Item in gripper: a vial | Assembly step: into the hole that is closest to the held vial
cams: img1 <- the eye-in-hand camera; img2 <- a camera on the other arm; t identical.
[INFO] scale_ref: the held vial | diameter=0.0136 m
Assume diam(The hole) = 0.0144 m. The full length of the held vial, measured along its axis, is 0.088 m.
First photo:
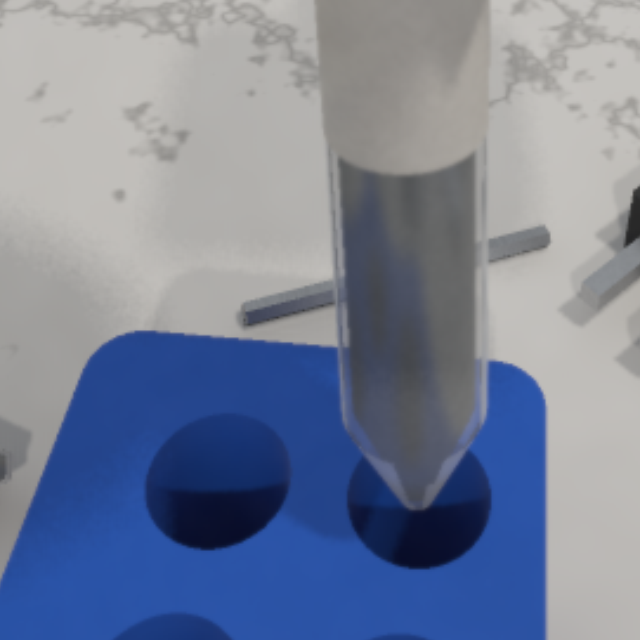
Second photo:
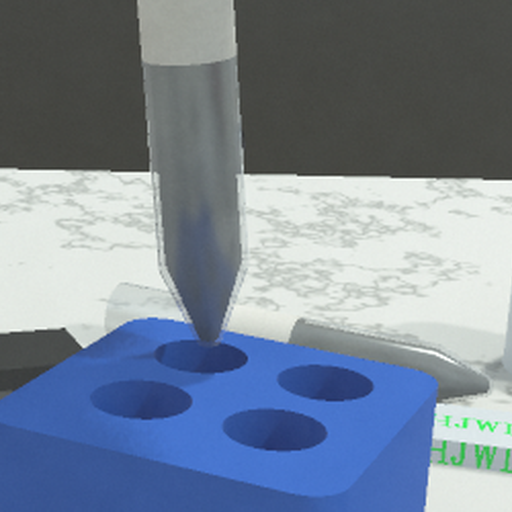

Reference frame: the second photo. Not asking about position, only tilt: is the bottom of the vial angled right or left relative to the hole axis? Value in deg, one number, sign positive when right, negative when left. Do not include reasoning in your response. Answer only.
7

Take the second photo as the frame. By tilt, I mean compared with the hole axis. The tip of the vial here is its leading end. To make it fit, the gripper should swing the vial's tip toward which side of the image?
Left

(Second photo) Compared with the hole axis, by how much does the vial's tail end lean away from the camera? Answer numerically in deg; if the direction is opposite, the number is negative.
-1

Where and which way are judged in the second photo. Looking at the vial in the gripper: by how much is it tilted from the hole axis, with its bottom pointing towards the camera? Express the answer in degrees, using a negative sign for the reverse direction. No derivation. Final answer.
-1

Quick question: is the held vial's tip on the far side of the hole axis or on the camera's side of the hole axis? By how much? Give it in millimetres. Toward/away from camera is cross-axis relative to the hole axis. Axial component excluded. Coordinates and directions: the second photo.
0.7 mm to the camera's side
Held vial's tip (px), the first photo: (417, 494)
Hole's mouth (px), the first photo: (419, 496)
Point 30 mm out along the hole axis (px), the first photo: (430, 291)
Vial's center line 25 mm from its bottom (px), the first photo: (411, 298)
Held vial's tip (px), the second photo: (209, 343)
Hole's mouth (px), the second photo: (200, 356)
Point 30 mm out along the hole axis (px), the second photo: (213, 164)
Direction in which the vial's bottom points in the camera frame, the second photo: [0.06, 0.96, 0.26]
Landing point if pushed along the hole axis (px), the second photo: (208, 358)
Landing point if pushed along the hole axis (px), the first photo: (416, 509)

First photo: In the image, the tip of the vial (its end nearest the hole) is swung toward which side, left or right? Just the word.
right
